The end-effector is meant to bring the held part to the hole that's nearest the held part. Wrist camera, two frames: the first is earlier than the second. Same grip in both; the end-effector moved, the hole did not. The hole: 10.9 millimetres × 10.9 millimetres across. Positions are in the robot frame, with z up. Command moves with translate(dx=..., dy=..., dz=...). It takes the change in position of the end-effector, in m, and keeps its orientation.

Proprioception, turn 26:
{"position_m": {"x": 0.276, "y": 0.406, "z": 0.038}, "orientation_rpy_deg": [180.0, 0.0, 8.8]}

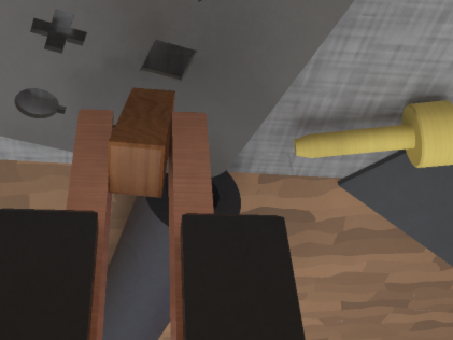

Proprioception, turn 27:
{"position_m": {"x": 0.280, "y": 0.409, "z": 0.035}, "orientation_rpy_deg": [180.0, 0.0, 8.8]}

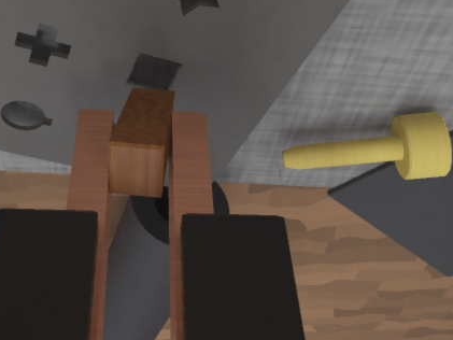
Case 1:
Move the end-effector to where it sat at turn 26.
translate(dx=-0.004, dy=-0.003, dz=0.003)

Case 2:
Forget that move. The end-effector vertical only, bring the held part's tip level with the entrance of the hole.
translate(dx=0.000, dy=0.000, dz=-0.009)

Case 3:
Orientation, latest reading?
[180.0, 0.0, 8.8]
